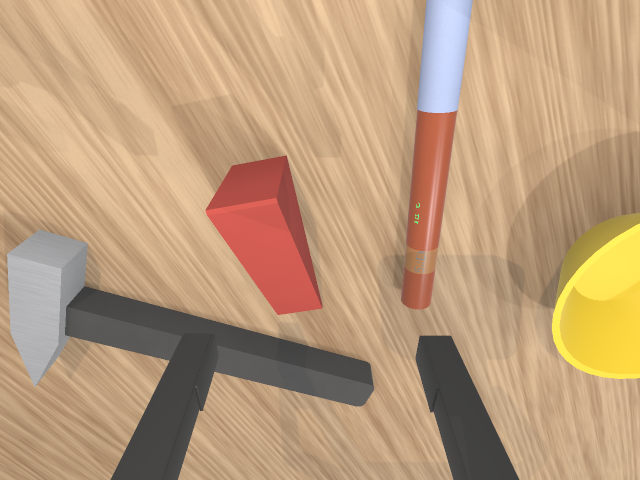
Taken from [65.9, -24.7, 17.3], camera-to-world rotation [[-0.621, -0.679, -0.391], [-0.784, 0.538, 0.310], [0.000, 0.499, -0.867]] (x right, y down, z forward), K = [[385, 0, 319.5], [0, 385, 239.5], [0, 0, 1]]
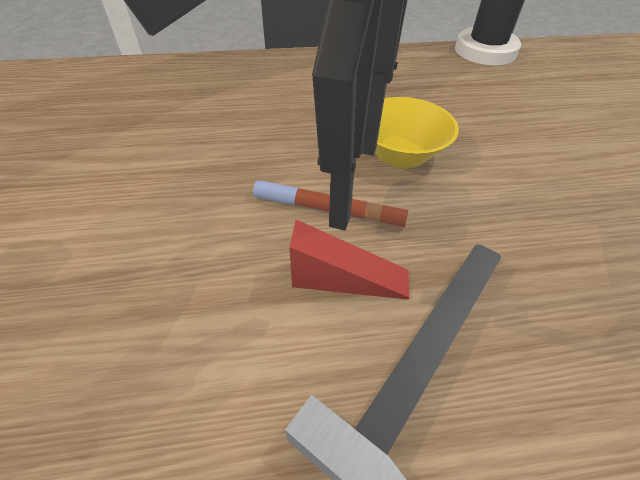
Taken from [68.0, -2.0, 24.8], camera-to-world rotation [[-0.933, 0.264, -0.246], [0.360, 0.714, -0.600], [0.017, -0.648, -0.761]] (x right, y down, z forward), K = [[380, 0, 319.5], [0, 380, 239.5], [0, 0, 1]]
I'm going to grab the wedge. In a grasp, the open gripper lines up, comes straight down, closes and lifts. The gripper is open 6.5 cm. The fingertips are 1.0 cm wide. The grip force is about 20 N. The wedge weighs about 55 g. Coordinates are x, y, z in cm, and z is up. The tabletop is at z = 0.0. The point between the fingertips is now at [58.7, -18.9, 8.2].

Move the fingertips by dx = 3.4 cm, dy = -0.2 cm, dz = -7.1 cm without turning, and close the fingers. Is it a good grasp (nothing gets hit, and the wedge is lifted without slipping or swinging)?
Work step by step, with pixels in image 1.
Open fingertips: [200, 182] and [346, 184]
Their height above the table: 1.1 cm
Way in: clear.
The fingers overlap it by 3.8 cm from their tips.
Width at the pads: 2.7 cm
Once gripped, the pads press on it about 5° from head-on.
Weight: about 55 g
Center of mass: [272, 236], 2.5 cm horizontally from the middle of where it's gripped
The pads can hold that.
Answer: Yes.

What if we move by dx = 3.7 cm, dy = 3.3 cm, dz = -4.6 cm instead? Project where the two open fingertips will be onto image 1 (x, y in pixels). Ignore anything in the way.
[124, 249] and [279, 251]

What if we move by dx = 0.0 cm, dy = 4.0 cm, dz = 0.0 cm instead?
[138, 396] and [321, 397]

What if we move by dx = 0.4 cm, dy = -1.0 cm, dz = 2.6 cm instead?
[209, 393] and [465, 395]

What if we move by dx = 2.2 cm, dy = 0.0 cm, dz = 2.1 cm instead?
[136, 357] and [391, 359]
